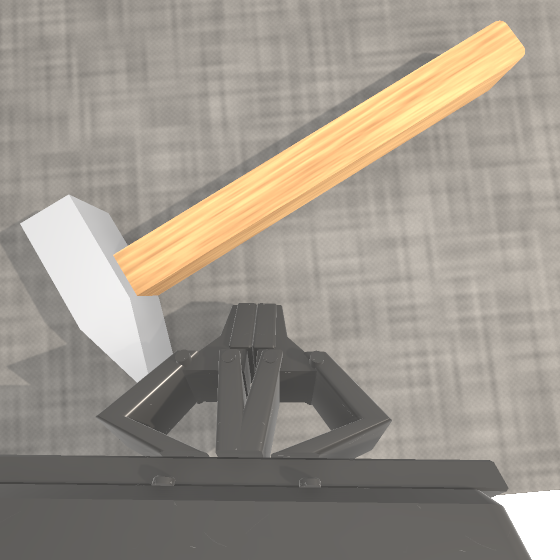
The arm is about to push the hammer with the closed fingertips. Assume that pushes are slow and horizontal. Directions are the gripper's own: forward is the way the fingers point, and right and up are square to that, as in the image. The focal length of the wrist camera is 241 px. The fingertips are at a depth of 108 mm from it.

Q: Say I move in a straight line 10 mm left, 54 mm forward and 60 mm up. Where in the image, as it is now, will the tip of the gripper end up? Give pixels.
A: [239, 147]

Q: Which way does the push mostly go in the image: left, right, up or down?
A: up

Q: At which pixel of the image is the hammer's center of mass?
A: [137, 267]

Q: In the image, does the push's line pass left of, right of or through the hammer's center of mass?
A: Right of it

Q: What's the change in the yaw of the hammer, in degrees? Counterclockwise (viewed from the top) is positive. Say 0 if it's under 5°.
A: 33
